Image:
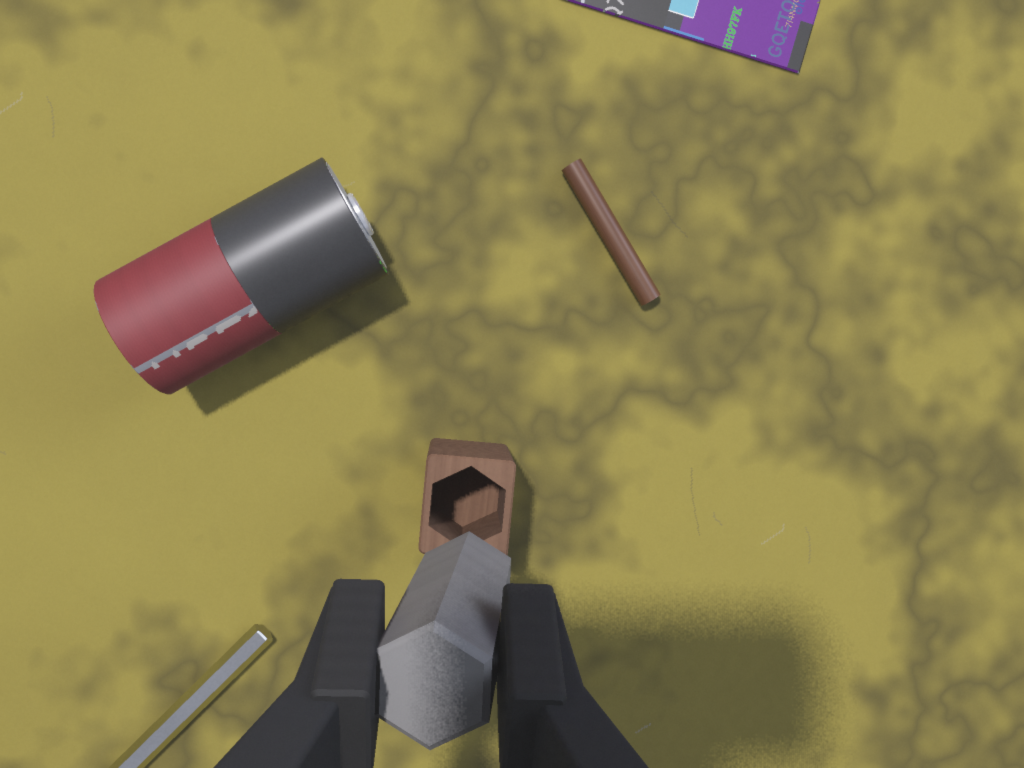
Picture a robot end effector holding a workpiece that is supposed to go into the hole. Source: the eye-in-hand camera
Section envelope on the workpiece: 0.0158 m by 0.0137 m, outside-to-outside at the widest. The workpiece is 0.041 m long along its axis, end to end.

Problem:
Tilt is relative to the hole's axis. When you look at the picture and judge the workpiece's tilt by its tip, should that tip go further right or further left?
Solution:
The tip should go further left.

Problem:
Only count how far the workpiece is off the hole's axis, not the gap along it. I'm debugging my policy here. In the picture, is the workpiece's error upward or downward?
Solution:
Downward

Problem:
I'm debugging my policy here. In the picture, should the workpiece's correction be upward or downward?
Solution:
Upward

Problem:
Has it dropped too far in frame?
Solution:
Yes

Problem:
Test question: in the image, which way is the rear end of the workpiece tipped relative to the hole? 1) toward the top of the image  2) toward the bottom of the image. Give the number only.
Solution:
2

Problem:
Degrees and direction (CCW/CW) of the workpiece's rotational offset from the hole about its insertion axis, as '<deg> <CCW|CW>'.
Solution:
3 CCW

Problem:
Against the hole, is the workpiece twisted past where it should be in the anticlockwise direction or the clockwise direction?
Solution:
anticlockwise
